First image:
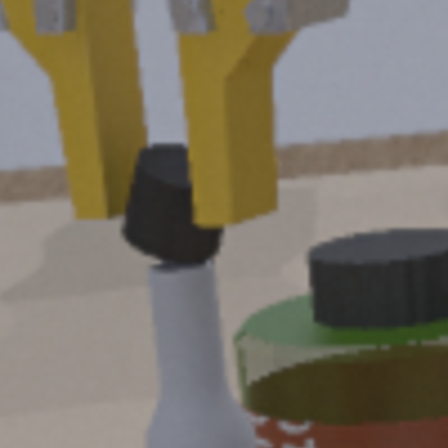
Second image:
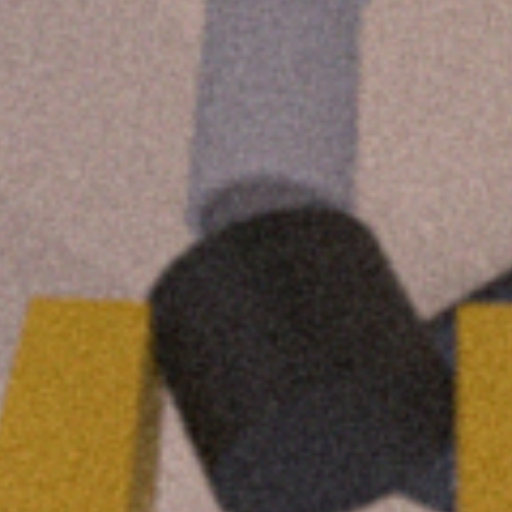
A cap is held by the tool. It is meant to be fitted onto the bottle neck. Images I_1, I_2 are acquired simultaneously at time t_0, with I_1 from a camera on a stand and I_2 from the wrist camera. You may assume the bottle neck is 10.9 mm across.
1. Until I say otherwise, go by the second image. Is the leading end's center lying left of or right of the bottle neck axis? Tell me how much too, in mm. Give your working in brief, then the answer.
Leading end at (260, 287), bottle neck at (269, 224)
Gap along the axis ≈ 4.2 mm
Pushed straight on, it lands at (263, 237)
Its miss has a component of 4.8 px left
Scale that way ≈ 15.74 px/mm
Offset = 4.8 / 15.74 = 0.3 mm
=> 0.3 mm left
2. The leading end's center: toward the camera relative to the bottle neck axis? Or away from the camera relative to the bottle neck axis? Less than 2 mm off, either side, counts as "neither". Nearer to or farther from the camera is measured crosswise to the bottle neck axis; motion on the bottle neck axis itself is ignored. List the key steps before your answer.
The second image: leading end at (260, 287), bottle neck at (269, 224)
The first image: leading end at (170, 240), bottle neck at (180, 264)
Let g be the gap along the axis, d the offset away from the second image's camera, and s the offset to the right in the second image
s ≈ -0.3 mm
In the second image it looks 4.1 mm out along the axis: 0.79 g + 0.62 d = 4.1
In the first image it looks 3.9 mm out along the axis: 0.98 g - 0.13 d - 0.14 s = 3.9
Solving: g = 4.1 mm, d = 1.4 mm
=> neither
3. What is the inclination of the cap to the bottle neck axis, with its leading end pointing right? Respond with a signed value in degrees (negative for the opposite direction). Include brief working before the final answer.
Leading end at (260, 287)
10 mm back along its center line: (319, 408)
If it were straight, that would be at (252, 417)
The difference has a component of 66.5 px right
At about 16.82 px/mm, that's 66.5 / 16.82 = 4.0 mm
Its back end leans asin(4.0 / 10) = 24° that way, so its leading end points left
=> -24
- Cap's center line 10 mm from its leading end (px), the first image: (182, 185)
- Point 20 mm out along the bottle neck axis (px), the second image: (253, 486)
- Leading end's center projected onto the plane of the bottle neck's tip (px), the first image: (173, 265)
